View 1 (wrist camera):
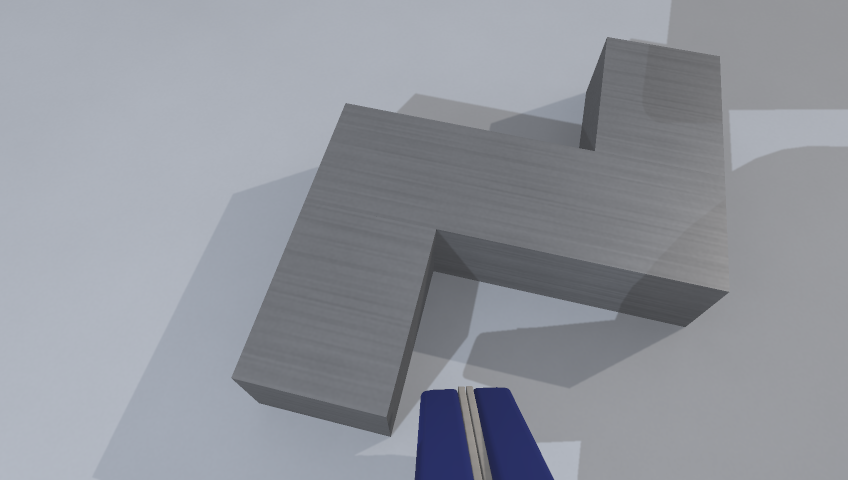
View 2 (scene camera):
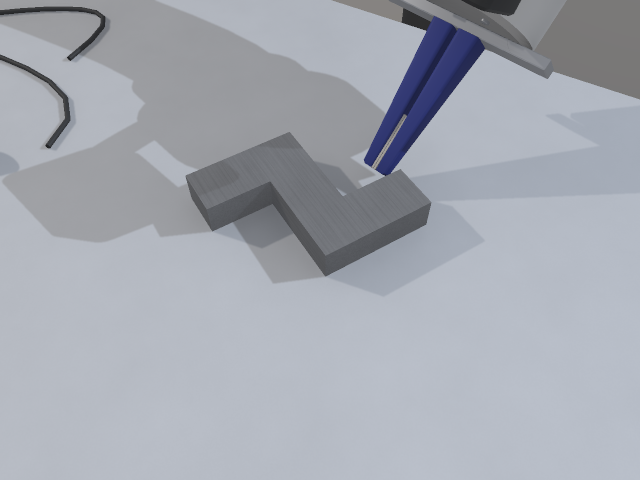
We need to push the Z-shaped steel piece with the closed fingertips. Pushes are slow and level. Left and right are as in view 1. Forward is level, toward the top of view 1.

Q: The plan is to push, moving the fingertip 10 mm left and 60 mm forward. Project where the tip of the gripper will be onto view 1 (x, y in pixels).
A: (414, 141)

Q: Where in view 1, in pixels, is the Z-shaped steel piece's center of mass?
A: (512, 212)

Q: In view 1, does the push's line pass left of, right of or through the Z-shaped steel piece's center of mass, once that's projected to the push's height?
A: Left of it

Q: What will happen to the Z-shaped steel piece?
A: It slides, and turns clockwise by about 30° (seen from above).
